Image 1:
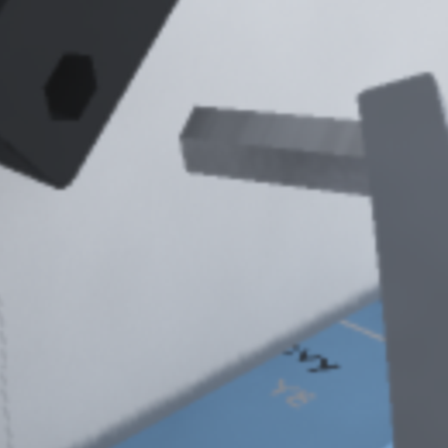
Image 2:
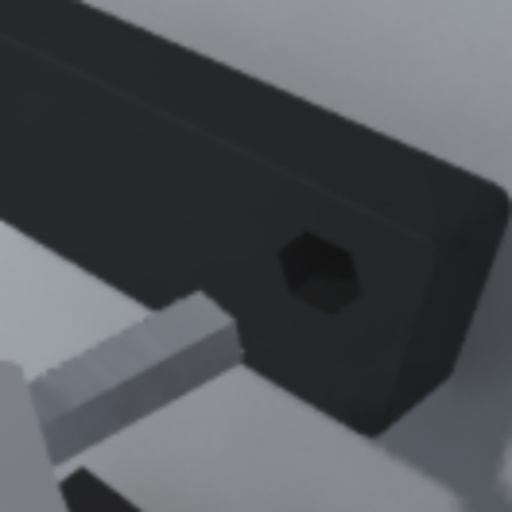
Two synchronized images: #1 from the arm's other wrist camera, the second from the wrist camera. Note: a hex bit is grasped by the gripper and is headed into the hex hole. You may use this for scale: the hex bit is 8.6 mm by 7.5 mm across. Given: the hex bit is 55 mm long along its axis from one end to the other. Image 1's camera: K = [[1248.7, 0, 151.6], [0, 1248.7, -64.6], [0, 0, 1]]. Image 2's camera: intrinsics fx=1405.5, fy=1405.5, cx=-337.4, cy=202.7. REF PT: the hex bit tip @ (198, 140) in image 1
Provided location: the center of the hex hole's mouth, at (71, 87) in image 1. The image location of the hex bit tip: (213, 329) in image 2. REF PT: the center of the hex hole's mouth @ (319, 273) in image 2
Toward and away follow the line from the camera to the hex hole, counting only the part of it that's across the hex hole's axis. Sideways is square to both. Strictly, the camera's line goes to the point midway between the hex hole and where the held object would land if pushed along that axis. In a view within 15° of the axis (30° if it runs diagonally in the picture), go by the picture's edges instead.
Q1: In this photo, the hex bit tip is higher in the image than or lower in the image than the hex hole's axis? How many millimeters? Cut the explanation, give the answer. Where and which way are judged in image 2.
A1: 1.5 mm higher
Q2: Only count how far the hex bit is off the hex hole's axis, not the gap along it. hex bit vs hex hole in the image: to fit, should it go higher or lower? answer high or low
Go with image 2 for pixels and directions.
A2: low
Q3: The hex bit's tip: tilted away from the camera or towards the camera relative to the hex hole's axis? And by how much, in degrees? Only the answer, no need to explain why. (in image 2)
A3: 9° towards
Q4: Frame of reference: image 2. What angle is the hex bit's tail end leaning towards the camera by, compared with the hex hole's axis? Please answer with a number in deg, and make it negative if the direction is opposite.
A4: -9
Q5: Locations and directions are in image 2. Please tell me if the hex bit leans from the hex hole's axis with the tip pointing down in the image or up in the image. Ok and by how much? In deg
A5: 6° down
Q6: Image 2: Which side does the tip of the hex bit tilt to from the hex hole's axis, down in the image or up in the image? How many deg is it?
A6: 6° down
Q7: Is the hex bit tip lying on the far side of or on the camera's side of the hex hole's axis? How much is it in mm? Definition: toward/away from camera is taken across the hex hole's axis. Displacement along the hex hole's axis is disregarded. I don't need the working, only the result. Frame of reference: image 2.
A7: 2.8 mm to the camera's side
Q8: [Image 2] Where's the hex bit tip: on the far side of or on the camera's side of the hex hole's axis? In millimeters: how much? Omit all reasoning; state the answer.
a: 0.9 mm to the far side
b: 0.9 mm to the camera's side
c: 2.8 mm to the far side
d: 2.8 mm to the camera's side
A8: d
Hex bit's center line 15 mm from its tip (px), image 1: (310, 152)
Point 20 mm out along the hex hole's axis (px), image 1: (198, 130)
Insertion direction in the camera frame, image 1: [-0.75, -0.16, 0.65]
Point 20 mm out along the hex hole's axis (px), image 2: (195, 362)
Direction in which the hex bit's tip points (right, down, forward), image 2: [0.87, -0.39, 0.29]
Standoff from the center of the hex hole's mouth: 18.2 mm
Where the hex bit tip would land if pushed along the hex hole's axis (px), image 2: (326, 249)
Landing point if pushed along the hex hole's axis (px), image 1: (84, 100)
